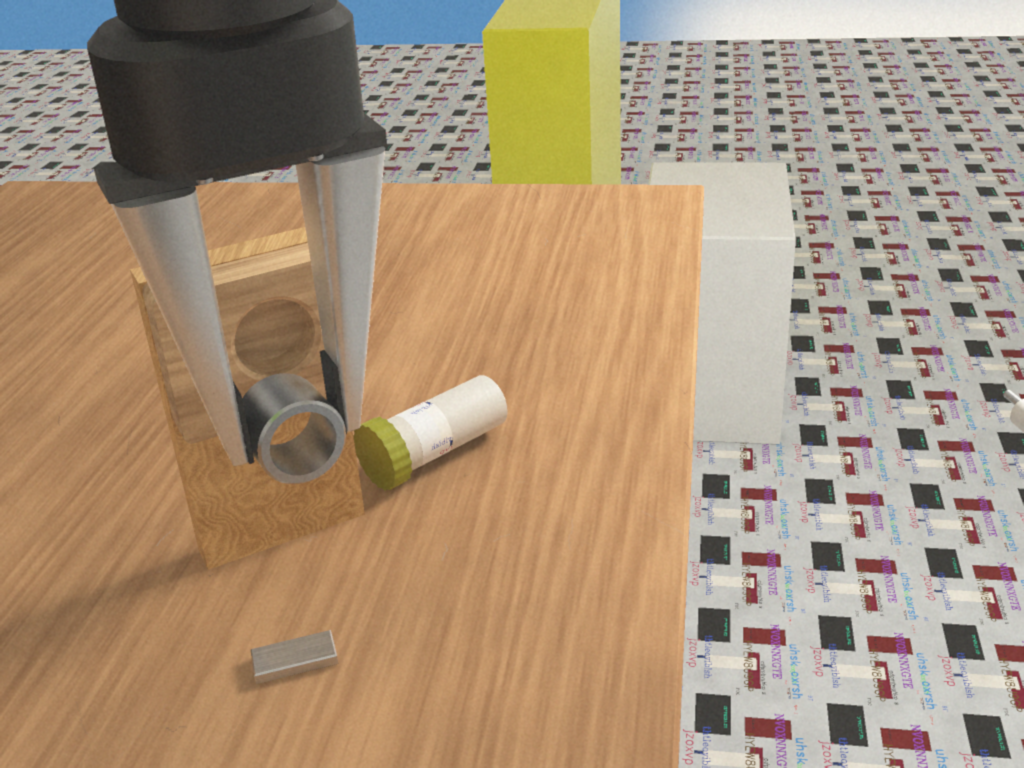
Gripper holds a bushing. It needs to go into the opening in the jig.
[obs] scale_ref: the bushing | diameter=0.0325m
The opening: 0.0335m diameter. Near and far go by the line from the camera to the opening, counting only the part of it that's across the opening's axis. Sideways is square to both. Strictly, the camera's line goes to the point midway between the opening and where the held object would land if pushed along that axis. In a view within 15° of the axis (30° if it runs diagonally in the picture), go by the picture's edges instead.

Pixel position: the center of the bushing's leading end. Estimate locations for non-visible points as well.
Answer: [279, 414]
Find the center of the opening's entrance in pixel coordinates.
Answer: [276, 339]
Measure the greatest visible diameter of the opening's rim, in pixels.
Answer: 84
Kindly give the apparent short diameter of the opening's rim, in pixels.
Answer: 72
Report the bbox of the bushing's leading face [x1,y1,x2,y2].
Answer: [235, 373, 320, 454]
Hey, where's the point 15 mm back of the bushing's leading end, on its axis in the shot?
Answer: [293, 431]
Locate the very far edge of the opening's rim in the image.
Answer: [298, 368]
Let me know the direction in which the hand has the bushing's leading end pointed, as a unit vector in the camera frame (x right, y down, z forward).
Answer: [-0.49, -0.39, 0.78]
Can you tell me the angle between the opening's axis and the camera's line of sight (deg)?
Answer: 30
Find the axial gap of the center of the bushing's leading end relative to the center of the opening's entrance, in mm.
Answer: 46.5
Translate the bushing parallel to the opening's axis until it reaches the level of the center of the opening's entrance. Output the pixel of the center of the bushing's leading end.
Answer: [241, 362]
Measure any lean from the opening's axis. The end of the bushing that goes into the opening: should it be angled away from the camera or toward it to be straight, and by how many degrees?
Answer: Toward the camera, 2°
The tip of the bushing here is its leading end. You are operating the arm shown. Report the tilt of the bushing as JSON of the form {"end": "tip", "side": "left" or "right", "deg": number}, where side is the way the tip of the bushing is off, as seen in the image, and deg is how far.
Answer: {"end": "tip", "side": "left", "deg": 2}
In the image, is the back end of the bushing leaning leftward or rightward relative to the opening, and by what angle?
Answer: Rightward, 2°
